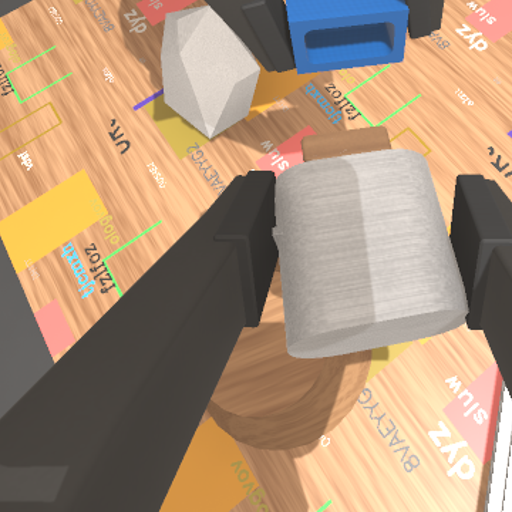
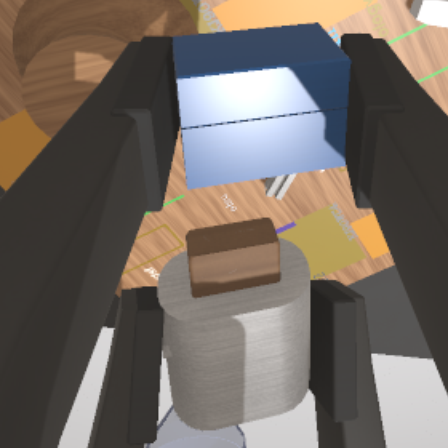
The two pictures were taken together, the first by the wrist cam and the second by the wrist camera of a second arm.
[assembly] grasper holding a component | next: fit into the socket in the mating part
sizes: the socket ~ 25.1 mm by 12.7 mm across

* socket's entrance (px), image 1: [350, 43]
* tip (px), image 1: [344, 141]
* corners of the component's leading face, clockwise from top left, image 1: [302, 136], [384, 124], [383, 145], [306, 156]
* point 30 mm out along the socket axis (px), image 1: [369, 130]
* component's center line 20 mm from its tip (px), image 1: [357, 208]
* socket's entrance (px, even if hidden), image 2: [258, 149]
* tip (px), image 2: [231, 236]
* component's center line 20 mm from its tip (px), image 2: [235, 297]
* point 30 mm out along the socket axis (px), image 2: [261, 256]
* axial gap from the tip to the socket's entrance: 28.1 mm
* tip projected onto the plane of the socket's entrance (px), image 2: [226, 137]
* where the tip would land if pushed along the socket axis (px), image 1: [329, 61]

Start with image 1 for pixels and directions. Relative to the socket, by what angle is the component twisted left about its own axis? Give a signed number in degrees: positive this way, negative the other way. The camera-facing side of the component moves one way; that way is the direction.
0

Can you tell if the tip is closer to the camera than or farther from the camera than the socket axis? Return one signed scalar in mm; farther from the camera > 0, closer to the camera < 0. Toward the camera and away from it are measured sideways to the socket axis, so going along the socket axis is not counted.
5.5

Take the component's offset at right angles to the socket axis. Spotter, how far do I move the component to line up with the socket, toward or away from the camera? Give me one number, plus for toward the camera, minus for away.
+5.5 mm

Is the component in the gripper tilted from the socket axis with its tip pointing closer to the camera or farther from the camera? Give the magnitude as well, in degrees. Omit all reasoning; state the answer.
1° farther

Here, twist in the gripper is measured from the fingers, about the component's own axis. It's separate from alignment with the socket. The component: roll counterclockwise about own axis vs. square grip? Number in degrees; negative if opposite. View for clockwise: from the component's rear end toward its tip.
0

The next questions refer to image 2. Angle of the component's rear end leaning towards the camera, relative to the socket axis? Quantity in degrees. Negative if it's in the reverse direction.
1

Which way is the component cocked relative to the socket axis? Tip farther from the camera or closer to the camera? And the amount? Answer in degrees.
1° farther
